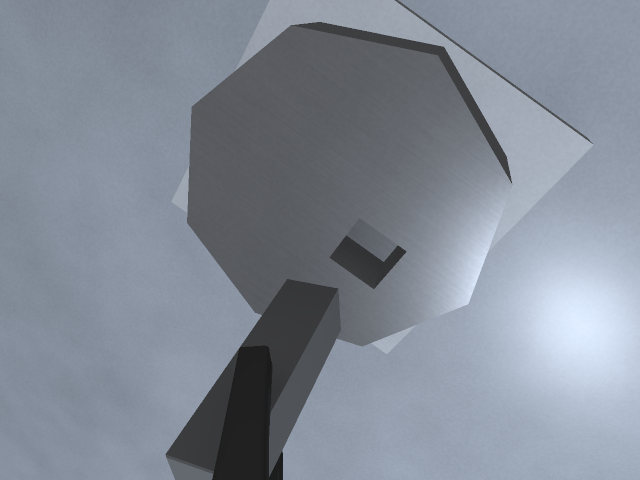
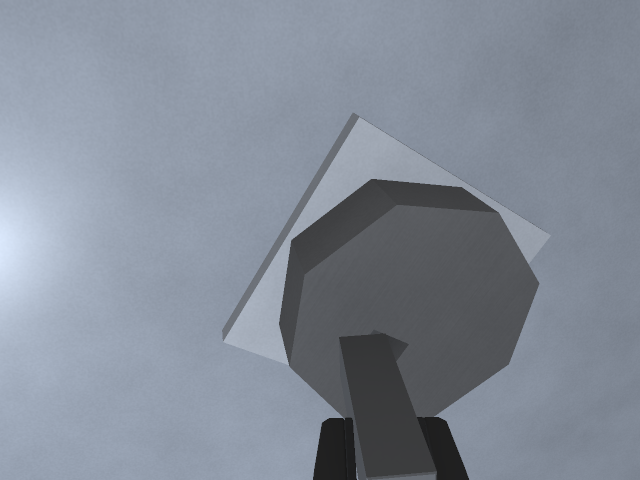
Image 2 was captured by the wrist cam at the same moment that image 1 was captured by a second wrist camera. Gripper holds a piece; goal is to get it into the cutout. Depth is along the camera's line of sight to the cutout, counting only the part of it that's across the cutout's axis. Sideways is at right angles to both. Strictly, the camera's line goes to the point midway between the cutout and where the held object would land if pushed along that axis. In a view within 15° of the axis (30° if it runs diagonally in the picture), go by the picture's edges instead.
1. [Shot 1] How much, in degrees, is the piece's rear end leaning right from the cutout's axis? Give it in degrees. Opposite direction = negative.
-2
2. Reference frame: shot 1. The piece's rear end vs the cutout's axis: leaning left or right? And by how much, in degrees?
2 degrees left
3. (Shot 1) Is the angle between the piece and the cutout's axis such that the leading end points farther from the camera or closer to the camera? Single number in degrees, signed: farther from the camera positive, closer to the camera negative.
-10
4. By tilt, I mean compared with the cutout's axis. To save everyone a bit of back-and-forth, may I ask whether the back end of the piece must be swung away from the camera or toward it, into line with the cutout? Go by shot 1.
Toward
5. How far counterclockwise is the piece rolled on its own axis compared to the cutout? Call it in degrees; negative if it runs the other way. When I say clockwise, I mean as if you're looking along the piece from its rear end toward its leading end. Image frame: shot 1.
33
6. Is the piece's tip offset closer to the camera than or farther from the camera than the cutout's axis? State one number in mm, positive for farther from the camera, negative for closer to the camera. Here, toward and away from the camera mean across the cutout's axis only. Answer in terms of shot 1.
11
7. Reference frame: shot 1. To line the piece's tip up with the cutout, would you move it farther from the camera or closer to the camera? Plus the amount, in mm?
11 mm closer
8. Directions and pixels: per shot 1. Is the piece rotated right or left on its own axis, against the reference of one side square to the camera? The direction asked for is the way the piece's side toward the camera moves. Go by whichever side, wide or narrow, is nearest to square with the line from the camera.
left
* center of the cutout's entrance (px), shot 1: (366, 254)
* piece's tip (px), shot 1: (314, 303)
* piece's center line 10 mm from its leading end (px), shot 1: (296, 336)
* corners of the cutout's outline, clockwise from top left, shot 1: (359, 217), (406, 251), (373, 289), (329, 257)
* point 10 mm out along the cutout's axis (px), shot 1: (357, 276)
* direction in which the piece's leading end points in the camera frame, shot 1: [0.36, -0.53, 0.77]
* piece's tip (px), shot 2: (362, 354)
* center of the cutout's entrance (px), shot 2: (379, 354)
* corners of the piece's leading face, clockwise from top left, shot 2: (338, 336), (385, 332), (385, 372), (340, 376)
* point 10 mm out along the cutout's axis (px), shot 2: (391, 378)
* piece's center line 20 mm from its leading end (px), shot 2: (376, 409)
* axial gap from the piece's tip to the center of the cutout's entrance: 10 mm
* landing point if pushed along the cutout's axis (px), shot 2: (351, 331)
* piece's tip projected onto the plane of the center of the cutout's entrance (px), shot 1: (327, 281)
